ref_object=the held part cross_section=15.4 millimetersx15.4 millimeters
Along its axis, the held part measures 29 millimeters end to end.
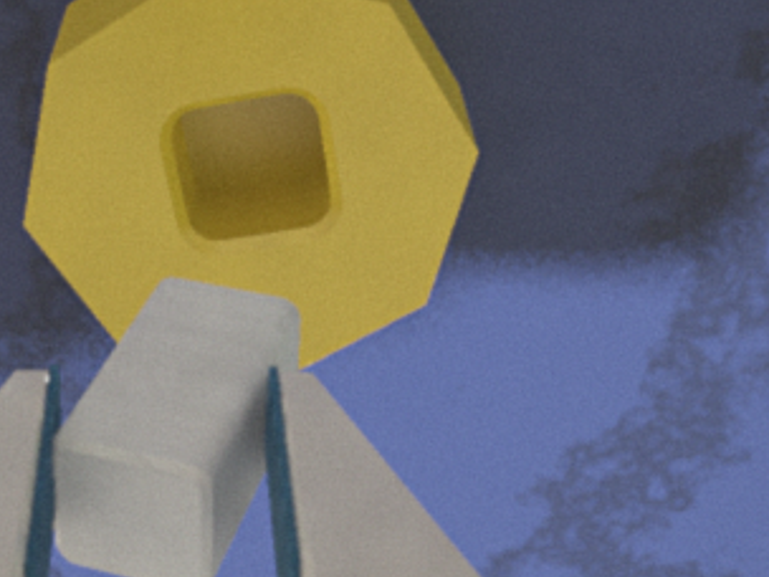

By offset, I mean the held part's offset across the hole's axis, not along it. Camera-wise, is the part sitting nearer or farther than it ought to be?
nearer

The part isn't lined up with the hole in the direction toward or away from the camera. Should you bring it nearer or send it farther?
Farther

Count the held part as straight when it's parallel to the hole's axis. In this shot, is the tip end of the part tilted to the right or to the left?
It's tilted to the right.

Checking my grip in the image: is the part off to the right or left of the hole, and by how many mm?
Left, 2.1 mm

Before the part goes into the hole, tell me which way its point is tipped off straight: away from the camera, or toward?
Toward

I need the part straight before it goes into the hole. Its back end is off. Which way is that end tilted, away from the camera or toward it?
Away from the camera.

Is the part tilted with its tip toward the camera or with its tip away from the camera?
It's tilted 3° with its tip toward the camera.

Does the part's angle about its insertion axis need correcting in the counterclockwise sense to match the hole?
Yes.
